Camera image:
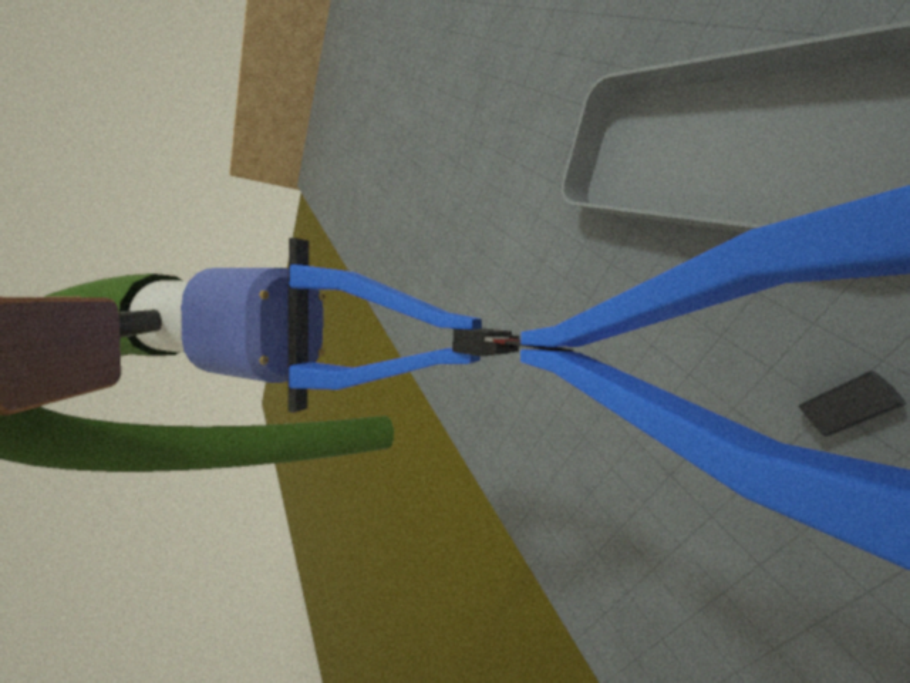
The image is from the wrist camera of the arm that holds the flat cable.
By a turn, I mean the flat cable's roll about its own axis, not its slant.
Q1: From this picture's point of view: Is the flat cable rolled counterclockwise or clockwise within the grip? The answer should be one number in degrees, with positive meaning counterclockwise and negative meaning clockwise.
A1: 0

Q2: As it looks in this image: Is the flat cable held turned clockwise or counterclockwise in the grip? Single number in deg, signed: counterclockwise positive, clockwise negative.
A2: 0

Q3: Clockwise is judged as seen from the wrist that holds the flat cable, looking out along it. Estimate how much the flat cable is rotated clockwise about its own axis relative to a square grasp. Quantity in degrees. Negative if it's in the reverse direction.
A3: 0

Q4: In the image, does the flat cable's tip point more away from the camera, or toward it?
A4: away
